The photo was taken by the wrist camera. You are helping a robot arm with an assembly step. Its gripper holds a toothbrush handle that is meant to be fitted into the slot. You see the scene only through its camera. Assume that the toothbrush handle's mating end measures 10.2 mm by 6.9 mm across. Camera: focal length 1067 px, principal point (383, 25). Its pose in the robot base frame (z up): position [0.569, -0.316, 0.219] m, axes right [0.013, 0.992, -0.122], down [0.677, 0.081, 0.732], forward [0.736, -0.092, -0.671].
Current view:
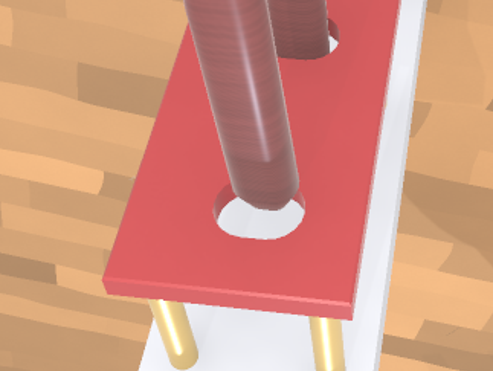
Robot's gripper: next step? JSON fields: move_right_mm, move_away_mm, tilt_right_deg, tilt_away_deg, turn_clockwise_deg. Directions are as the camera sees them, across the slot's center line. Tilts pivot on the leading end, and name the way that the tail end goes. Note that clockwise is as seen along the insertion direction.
{"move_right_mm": -1.7, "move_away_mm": -0.3, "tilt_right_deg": 2, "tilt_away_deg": -1, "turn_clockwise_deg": -3}

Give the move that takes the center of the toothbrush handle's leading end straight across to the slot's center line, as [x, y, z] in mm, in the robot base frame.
[0.0, -1.5, 0.9]

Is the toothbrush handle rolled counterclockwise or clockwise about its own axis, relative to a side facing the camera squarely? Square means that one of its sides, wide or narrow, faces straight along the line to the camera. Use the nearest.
clockwise

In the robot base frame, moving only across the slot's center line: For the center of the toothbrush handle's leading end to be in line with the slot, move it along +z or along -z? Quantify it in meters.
+z, 0.0009 m

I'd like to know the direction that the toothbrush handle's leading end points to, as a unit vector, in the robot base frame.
[1.00, 0.03, 0.00]

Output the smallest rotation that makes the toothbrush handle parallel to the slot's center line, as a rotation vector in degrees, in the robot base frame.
[0, 0, -2]

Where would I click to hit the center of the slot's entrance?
(259, 207)

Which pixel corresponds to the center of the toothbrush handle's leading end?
(268, 198)

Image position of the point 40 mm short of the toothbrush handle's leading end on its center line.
(228, 16)

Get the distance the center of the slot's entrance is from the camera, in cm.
16.5 cm

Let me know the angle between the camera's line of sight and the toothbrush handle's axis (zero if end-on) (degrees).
35 deg

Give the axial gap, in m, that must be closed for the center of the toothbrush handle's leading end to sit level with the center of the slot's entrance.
0.0014 m

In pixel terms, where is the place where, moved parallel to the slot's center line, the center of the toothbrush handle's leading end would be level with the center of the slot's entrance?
(269, 203)

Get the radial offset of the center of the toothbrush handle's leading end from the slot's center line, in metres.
0.0017 m
